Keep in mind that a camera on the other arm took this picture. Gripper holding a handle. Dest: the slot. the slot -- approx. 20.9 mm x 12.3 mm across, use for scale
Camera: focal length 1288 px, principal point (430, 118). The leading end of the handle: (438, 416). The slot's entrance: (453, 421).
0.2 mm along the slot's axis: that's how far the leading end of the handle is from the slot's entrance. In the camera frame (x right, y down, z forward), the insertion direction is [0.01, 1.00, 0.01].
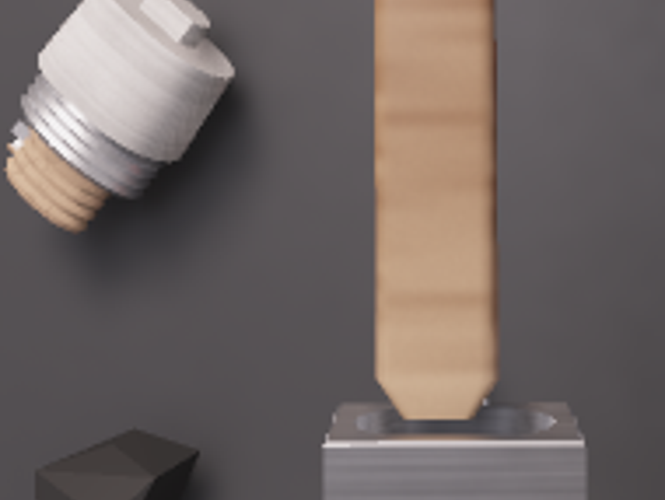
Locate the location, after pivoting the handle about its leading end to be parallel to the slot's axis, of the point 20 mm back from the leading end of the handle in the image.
(436, 227)
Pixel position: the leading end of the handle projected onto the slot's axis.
(453, 419)
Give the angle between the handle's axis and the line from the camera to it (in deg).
77 degrees
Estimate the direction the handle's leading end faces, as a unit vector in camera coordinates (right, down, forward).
[0.01, 1.00, 0.00]
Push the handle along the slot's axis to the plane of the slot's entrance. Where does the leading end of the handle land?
(438, 417)
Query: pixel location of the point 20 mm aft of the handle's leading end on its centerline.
(436, 227)
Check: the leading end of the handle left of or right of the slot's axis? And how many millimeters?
Left, 1.6 mm
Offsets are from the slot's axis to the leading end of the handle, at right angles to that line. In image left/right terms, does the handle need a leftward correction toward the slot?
No
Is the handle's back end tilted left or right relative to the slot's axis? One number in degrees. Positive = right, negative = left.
0
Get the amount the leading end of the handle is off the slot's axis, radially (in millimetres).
2.2 mm
